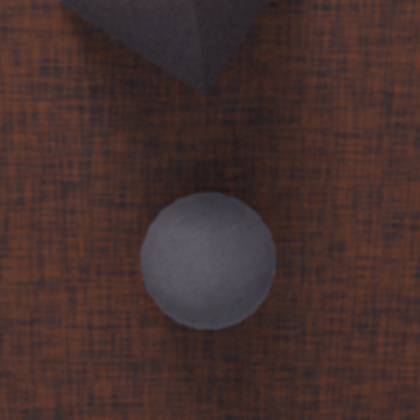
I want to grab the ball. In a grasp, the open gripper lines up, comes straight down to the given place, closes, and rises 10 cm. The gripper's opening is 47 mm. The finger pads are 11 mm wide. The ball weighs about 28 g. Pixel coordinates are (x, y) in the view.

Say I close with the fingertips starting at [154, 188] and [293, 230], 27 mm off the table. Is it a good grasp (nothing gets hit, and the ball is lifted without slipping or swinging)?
No.
